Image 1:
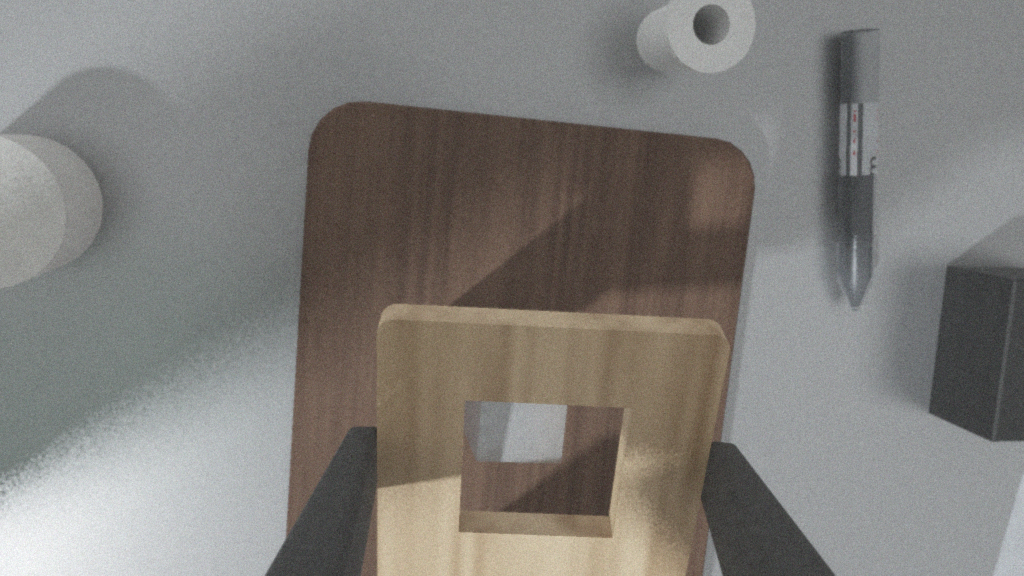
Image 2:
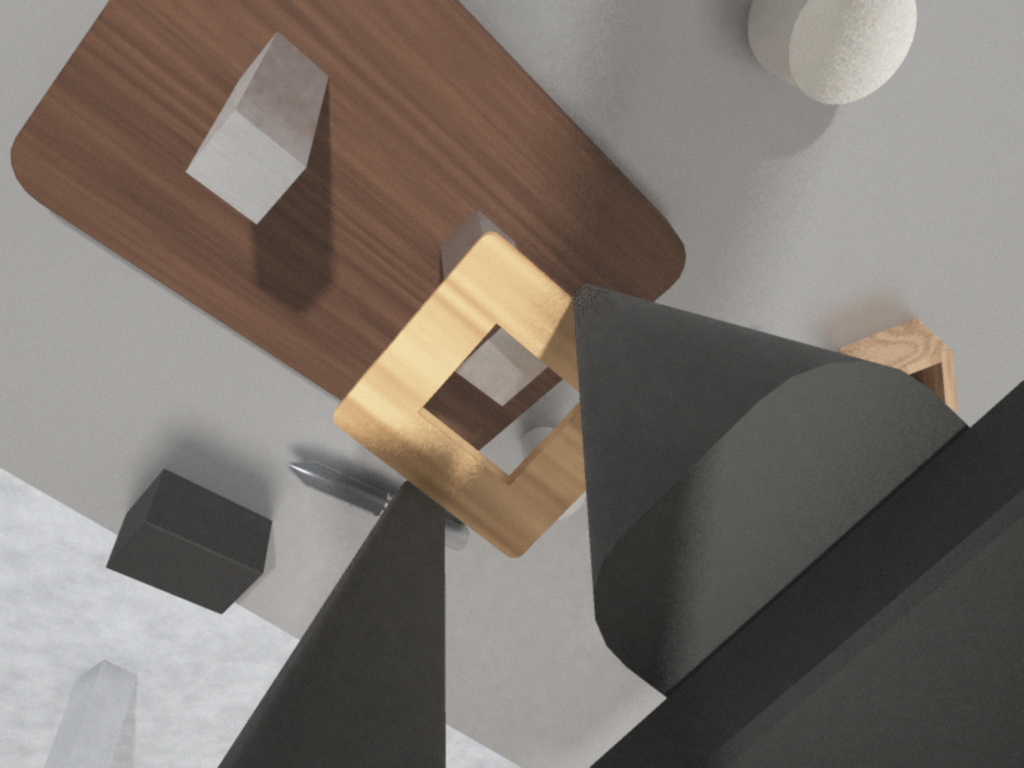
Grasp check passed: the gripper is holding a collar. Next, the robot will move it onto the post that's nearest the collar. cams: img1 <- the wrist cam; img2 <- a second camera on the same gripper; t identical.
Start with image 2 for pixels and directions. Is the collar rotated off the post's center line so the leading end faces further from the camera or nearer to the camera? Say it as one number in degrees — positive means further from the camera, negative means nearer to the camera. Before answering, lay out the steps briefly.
Leading end at (503, 398)
10 mm back along its center line: (503, 415)
If it were straight, that would be at (509, 429)
The difference has a component of 12.7 px nearer to the camera
At about 4.05 px/mm, that's 12.7 / 4.05 = 3.1 mm
Its rear end leans asin(3.1 / 10) = 18° that way, so its leading end points further from the camera
Answer: +18
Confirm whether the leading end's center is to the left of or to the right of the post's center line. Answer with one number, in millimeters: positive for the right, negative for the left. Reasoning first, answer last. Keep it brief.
Leading end at (503, 398), post at (502, 367)
Gap along the axis ≈ 12.0 mm
Pushed straight on, it lands at (496, 366)
Its miss has a component of 5.1 px to the left
Scale that way ≈ 4.62 px/mm
Offset = 5.1 / 4.62 = 1.1 mm
Answer: -1.1
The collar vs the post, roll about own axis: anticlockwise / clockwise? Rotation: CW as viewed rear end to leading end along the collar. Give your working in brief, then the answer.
Across its leading end, its midline runs from (408, 321) to (592, 471)
Matched to the post, that would run from (413, 316) to (587, 476)
So it's rolled about 3° anticlockwise
Answer: anticlockwise
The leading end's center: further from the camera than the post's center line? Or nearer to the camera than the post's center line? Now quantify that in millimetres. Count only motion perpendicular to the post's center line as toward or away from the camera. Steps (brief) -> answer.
Image 2: leading end at (503, 398), post at (502, 367)
Image 1: leading end at (540, 451), post at (523, 420)
Let g be the gap along the axis, d the offset away from image 2's camera, and s the offset to the right in image 2
s ≈ -1.1 mm
In image 2 it looks 6.2 mm out along the axis: 0.57 g + 0.82 d = 6.2
In image 1 it looks -0.4 mm across the axis (right is positive): 0.95 d - 0.3 s = -0.4
Solving: g = 12.0 mm, d = -0.8 mm
Answer: nearer, 0.8 mm
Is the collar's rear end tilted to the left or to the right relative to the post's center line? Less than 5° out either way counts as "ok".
ok
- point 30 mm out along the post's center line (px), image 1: (566, 488)
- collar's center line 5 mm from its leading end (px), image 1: (541, 471)
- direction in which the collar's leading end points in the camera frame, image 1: [-0.01, -0.43, 0.90]
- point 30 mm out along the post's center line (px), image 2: (520, 458)
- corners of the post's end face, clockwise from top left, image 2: (454, 370), (502, 326), (550, 364), (502, 406)
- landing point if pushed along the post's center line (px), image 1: (525, 427)
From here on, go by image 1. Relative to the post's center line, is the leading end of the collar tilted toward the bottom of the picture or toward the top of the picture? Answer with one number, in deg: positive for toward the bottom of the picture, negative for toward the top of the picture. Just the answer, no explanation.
-16
